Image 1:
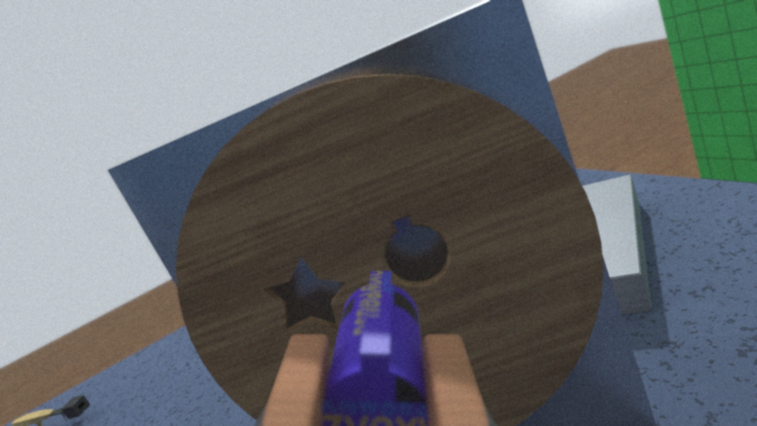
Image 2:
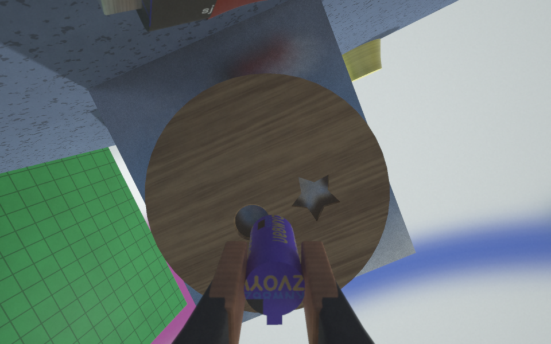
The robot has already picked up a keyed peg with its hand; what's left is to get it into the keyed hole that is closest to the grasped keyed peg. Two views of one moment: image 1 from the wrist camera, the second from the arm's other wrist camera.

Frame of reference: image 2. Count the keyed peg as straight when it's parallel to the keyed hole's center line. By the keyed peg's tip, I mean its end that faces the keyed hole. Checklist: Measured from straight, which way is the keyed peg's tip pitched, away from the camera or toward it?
The tip is pitched 4° toward the camera.

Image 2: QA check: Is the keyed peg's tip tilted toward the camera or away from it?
The tip is tilted 4° toward the camera.

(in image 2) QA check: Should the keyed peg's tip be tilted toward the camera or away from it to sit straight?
The tip should be tilted 4° away from the camera.

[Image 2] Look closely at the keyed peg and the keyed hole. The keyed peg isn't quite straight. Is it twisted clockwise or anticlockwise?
clockwise

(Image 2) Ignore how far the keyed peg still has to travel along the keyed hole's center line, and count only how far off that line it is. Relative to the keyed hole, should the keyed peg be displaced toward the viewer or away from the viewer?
Away from the viewer

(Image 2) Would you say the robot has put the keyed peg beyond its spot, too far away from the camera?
No

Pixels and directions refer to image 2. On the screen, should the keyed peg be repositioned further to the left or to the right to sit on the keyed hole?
It should be repositioned further to the left.

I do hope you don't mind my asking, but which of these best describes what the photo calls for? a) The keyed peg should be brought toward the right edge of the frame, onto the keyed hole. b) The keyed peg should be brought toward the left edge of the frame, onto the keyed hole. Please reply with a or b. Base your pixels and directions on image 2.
b
